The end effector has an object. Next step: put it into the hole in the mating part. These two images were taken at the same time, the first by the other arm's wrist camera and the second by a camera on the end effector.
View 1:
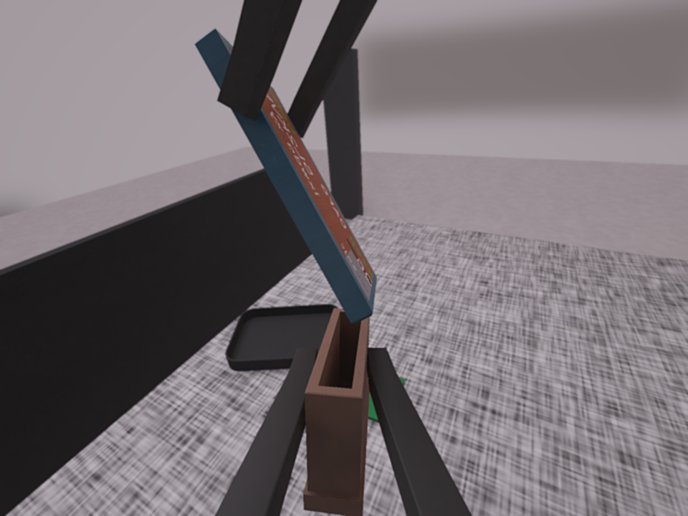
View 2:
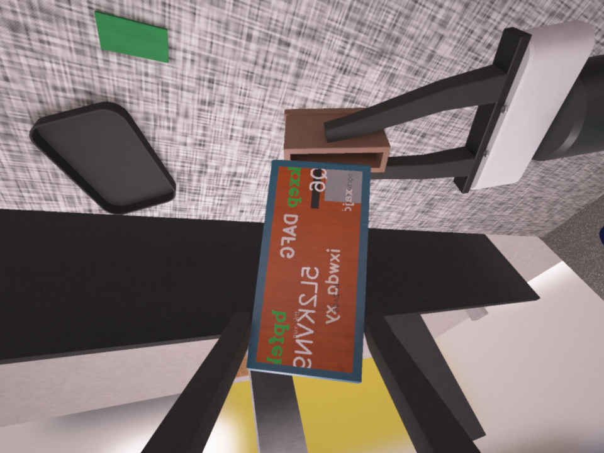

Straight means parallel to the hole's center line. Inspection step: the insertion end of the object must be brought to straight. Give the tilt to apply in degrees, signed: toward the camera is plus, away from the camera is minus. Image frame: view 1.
-9°

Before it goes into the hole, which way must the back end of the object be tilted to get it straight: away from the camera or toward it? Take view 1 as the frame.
The back end must be tilted 9° toward the camera.

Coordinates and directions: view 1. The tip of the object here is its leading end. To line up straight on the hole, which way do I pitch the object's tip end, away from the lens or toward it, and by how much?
Away from the lens, 9°

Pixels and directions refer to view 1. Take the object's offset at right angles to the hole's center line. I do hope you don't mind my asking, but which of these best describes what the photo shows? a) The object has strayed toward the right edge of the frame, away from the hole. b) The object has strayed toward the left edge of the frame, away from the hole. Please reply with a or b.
a

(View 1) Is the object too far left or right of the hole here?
right

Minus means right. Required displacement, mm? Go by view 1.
10.6 mm

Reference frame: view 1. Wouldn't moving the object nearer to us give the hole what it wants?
Yes

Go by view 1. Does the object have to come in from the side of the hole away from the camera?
Yes

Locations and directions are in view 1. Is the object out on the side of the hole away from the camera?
Yes

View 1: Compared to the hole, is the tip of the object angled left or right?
Right.

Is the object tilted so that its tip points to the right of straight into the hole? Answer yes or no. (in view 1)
yes

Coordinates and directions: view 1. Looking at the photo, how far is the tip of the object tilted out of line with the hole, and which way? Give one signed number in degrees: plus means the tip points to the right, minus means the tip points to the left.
30°
